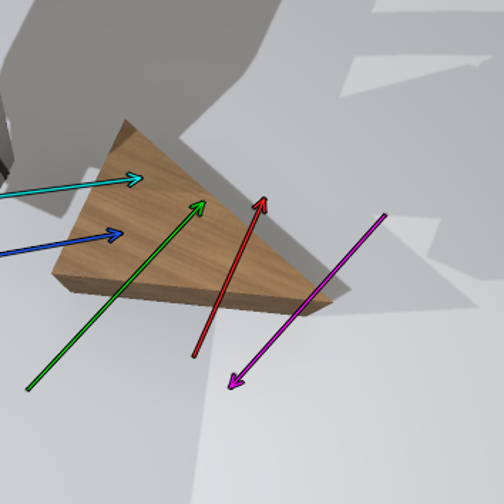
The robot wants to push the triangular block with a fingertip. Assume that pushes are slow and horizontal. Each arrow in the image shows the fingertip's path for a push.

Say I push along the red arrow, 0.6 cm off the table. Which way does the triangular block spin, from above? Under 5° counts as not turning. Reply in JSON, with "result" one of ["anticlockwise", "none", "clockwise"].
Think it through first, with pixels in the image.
The push goes from [194, 356] to [263, 199].
In the image, it goes mostly up.
The center of mass is at [169, 244]. Projected to the push's height, it's at [169, 252].
The push's line passes right of the center of mass.
Pushing up, right of the center of mass, turns it counterclockwise.
Answer: {"result": "anticlockwise"}
